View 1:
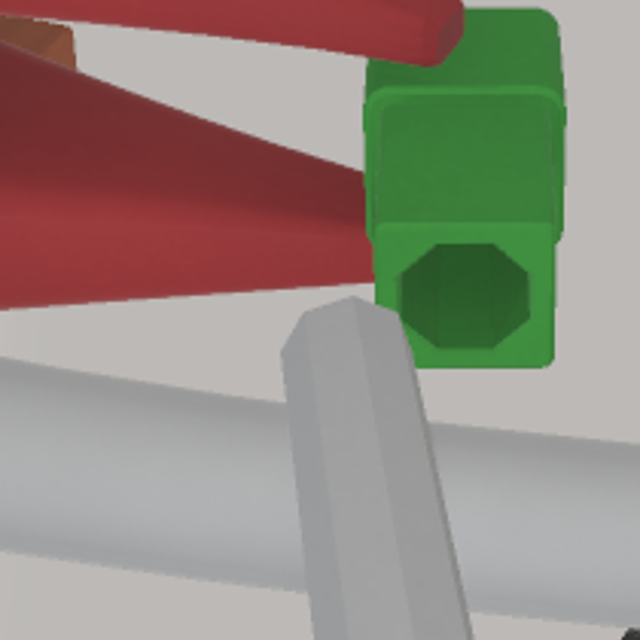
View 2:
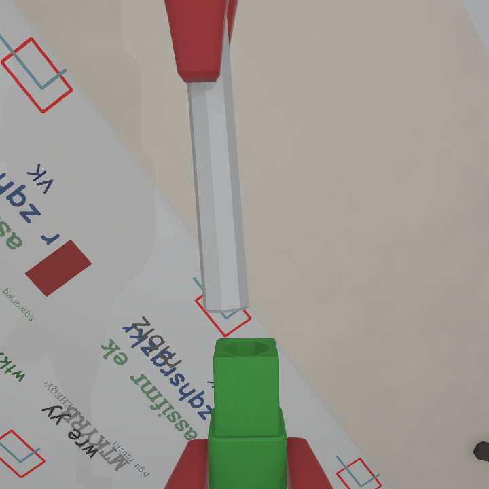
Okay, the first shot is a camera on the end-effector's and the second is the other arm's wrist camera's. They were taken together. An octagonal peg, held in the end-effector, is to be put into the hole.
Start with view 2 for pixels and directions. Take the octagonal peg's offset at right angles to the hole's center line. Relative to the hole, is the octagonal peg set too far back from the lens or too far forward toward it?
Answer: Too far forward toward the lens, 8.5 mm.
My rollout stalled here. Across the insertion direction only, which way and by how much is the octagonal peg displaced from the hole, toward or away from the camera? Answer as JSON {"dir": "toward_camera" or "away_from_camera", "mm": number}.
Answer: {"dir": "toward_camera", "mm": 8.5}
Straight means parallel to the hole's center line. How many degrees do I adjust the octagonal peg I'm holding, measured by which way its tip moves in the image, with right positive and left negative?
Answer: -3.3°
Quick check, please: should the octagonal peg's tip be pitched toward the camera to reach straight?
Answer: No
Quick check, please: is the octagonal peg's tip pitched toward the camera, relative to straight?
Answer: Yes
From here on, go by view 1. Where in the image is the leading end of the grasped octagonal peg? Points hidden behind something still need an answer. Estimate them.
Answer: [345, 346]
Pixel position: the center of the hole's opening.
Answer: [465, 300]
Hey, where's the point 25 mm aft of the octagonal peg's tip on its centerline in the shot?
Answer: [385, 585]
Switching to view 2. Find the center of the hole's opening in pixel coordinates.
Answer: [245, 346]
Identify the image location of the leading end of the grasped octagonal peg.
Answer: [226, 310]
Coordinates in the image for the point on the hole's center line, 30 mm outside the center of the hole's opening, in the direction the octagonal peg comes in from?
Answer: [243, 212]
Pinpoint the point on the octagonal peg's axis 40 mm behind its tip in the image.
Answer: [211, 117]
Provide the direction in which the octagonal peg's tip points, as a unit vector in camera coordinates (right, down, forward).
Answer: [0.08, 1.00, -0.05]
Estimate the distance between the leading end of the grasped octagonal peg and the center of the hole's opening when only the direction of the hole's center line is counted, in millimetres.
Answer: 10.4 mm
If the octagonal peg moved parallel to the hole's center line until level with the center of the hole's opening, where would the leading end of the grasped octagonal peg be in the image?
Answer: [227, 360]
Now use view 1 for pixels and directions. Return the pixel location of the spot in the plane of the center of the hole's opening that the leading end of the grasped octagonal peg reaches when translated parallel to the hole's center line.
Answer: [352, 259]
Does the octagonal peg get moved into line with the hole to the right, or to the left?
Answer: right
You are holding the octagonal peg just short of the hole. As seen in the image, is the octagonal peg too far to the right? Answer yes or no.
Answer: No
